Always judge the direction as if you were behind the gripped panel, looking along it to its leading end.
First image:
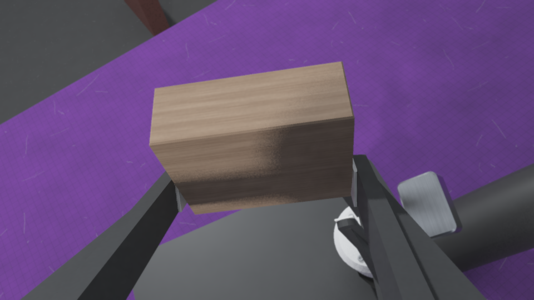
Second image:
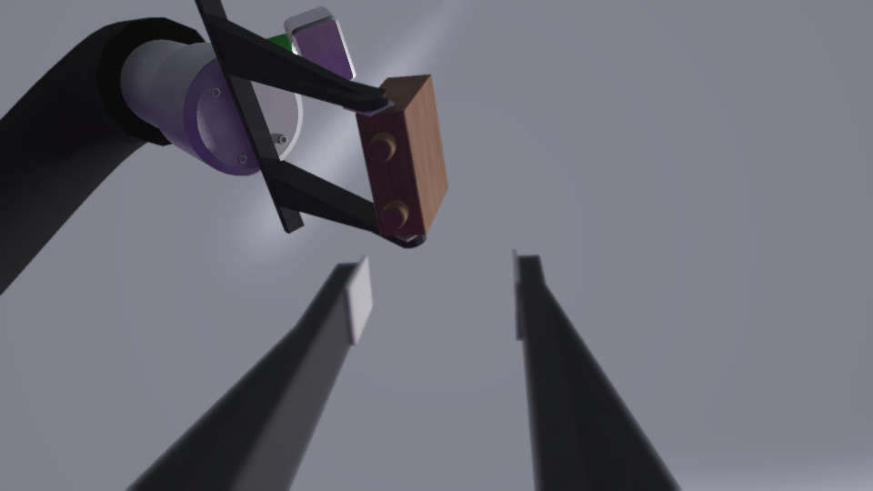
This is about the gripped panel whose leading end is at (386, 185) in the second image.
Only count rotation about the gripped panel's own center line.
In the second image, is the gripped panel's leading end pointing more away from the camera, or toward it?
Toward

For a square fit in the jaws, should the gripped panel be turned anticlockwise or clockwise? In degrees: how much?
4° clockwise
